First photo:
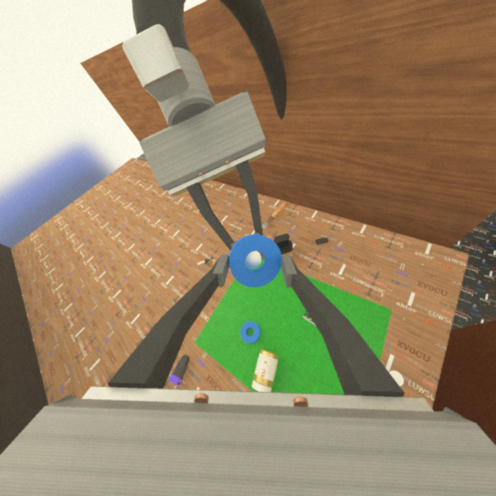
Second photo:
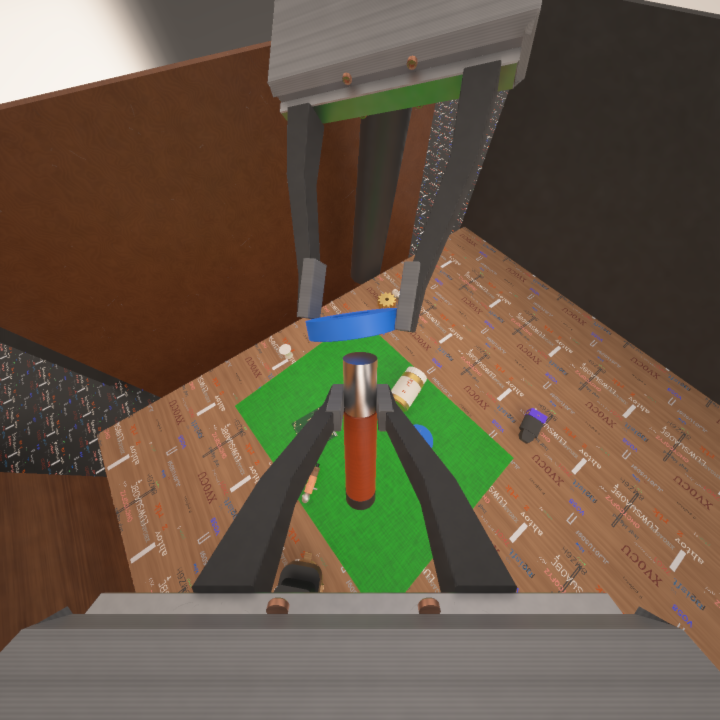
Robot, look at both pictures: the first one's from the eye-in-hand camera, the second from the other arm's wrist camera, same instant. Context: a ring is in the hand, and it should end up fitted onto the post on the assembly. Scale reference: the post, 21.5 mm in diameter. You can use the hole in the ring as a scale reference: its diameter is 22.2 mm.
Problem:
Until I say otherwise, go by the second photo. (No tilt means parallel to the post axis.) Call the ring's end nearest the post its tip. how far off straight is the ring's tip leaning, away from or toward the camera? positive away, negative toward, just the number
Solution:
-9°

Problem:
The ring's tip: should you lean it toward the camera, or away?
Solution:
away

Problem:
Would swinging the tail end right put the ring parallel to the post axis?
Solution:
Yes

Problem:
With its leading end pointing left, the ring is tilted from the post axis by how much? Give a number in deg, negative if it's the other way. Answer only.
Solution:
-8

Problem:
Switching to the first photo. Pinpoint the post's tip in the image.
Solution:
(251, 259)

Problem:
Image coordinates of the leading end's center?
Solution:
(254, 259)

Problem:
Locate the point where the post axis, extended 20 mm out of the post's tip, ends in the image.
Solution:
(251, 262)

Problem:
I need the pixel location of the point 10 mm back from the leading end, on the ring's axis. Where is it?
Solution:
(256, 261)

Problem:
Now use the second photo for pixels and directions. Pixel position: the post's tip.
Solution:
(360, 358)

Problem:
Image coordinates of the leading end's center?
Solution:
(354, 332)

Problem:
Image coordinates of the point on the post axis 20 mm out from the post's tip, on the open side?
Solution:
(359, 326)

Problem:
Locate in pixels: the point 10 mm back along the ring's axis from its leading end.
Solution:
(351, 315)

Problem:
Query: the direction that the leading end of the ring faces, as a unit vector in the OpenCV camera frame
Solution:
[0.14, 0.96, 0.24]

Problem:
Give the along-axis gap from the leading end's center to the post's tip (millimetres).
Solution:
16.6 mm

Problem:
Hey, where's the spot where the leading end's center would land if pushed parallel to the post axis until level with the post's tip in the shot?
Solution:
(354, 358)

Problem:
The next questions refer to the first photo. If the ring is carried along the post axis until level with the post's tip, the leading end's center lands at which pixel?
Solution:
(254, 257)
